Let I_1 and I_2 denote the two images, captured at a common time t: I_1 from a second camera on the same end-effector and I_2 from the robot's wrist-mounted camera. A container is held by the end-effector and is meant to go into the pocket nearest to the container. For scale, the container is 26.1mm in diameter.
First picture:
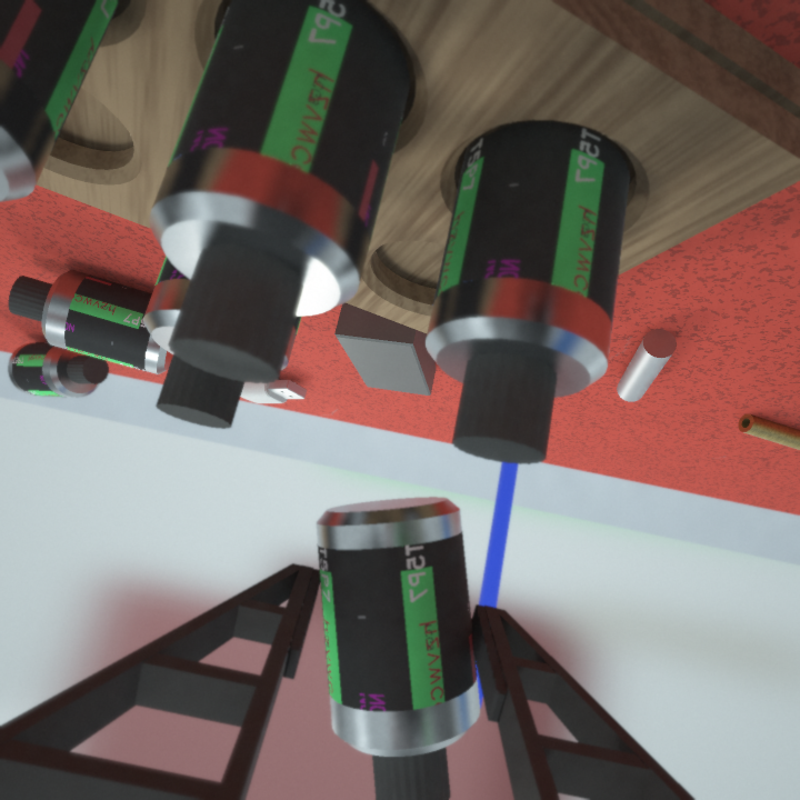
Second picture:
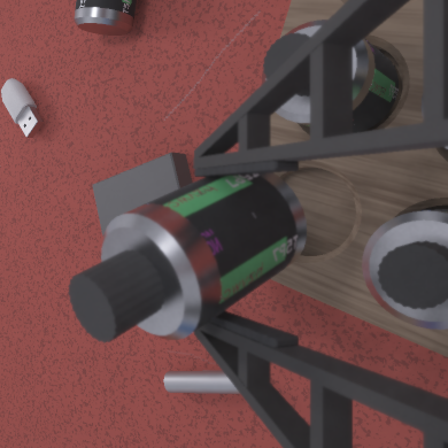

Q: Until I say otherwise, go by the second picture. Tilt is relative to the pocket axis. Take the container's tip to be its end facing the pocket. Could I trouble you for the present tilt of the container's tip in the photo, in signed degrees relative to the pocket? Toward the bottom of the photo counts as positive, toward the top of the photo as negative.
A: -17°
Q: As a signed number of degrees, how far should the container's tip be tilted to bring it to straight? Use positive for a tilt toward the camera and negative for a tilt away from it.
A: -12°
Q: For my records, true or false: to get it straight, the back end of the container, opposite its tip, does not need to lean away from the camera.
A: True
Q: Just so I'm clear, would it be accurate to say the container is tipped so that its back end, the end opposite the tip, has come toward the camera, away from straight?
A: No
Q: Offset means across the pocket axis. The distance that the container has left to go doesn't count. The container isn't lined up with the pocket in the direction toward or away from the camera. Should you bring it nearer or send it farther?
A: Farther
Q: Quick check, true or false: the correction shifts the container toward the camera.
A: False
